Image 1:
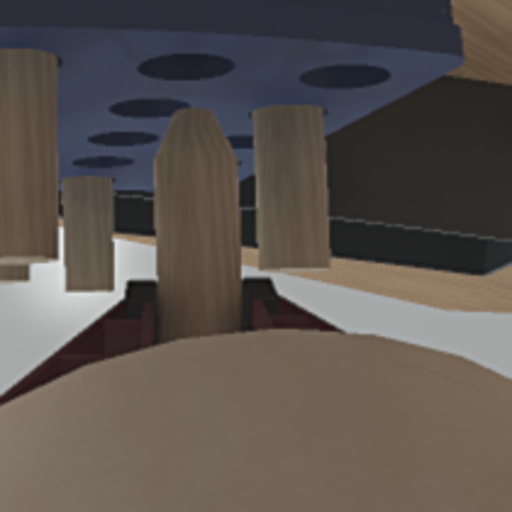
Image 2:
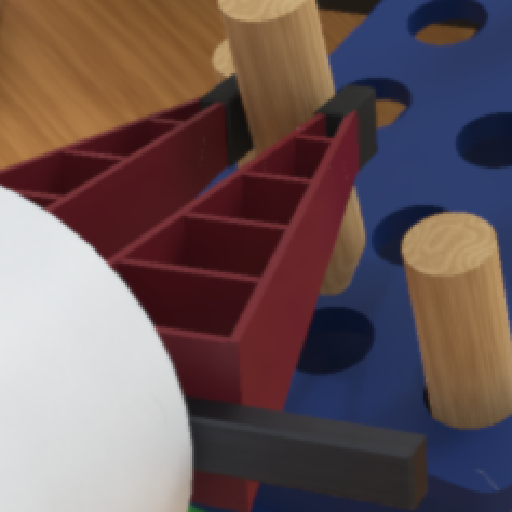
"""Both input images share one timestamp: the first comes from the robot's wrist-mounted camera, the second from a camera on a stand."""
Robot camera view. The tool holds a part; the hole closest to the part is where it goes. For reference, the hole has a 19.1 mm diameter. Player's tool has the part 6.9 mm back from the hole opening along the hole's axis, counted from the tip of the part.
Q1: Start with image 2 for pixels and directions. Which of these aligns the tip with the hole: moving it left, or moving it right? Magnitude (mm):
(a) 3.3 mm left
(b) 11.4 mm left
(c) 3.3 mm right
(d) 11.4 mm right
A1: a

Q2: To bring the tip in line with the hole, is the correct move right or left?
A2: Left

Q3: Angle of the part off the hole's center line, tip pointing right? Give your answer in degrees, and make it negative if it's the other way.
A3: 1

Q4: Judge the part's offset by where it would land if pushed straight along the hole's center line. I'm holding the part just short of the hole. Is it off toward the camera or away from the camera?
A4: It's off away from the camera.

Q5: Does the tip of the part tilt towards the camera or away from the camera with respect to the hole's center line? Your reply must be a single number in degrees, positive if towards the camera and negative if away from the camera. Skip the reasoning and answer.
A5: -1
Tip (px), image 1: (193, 112)
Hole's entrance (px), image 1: (186, 67)
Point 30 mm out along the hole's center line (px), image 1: (191, 220)
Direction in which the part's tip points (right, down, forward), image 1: [-0.02, -1.00, 0.01]
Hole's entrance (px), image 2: (327, 340)
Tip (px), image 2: (331, 281)
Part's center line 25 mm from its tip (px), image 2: (309, 186)
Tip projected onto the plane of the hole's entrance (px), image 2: (336, 306)
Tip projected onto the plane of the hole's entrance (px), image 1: (192, 80)

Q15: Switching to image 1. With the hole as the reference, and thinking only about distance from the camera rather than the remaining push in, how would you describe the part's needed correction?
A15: Closer to the camera

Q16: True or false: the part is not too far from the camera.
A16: False
